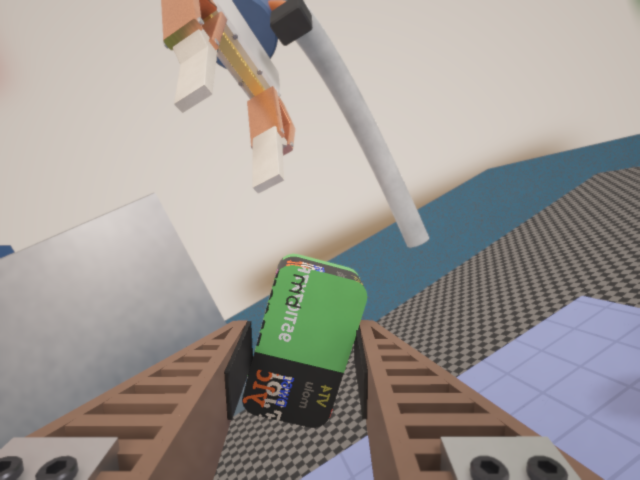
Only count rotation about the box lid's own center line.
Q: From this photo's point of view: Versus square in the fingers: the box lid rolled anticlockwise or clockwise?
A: clockwise
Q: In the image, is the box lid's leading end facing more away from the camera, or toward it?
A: away
